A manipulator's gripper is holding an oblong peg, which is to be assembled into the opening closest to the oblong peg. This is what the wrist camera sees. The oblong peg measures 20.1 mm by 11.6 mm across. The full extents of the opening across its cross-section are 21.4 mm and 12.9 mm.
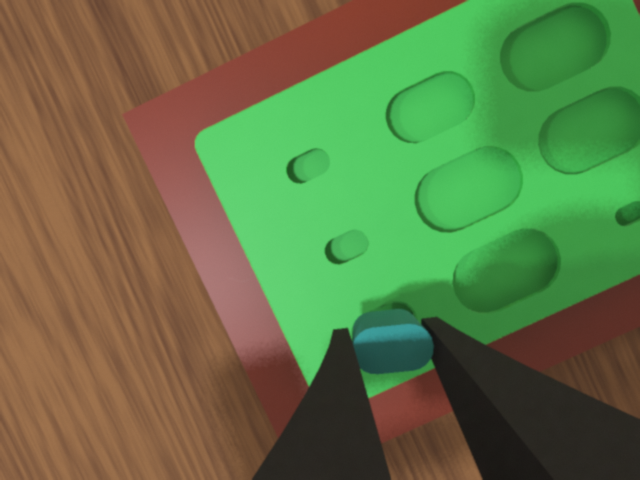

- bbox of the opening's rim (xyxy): [353, 303, 415, 352]
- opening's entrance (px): [384, 327]

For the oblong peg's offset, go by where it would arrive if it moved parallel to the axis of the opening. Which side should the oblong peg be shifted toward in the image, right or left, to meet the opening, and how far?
Right, 0.9 mm

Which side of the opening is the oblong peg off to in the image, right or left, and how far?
Left, 0.9 mm
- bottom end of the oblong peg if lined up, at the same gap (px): [387, 335]
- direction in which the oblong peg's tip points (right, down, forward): [0.06, 0.02, 1.00]
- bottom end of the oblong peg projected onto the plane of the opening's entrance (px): [381, 322]

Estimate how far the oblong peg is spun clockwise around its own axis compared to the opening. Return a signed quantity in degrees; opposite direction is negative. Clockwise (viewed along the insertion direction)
19

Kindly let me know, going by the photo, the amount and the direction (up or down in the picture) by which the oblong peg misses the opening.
Up, 1.9 mm

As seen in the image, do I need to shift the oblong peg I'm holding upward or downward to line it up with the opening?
downward
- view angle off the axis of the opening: 13°

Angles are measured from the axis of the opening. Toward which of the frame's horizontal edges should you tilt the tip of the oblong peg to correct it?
Toward the top edge

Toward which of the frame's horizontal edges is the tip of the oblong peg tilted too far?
Toward the bottom edge

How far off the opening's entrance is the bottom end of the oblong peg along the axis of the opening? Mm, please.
Hard to tell when looking along the axis: probably 0 to 16 mm. A side view would settle it.

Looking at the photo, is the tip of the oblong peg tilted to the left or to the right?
To the right.

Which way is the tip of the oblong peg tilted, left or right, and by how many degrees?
Right, 2 degrees
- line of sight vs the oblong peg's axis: 10°
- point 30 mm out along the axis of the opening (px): [395, 351]
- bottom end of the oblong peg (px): [385, 329]
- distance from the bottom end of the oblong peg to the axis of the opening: 2.1 mm
